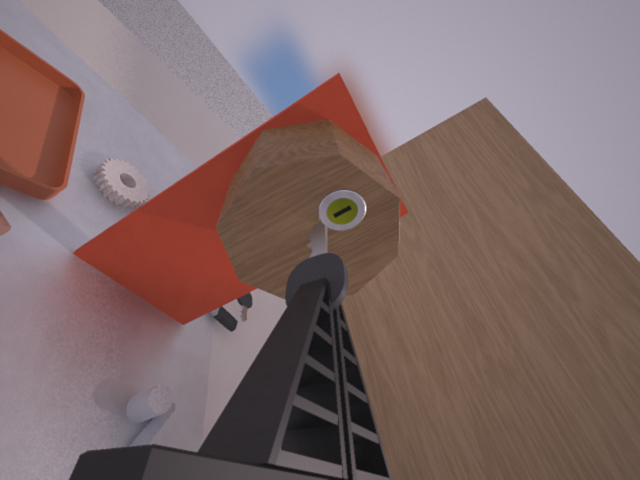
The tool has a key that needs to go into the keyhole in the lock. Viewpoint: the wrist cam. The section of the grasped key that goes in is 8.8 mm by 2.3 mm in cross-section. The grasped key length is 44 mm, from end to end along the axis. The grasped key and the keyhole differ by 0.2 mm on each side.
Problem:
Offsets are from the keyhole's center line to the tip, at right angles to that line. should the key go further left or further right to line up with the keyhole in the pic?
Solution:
further right
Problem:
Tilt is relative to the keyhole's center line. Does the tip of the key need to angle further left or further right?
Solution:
Further left
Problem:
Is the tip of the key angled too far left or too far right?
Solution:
Too far right
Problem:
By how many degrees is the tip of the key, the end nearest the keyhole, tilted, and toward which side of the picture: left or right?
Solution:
7° to the right
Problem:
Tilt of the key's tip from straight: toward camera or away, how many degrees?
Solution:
Toward, 9°
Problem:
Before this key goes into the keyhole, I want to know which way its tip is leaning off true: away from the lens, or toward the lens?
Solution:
Toward the lens
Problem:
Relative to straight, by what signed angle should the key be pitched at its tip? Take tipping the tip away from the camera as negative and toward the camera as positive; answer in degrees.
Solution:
-9°
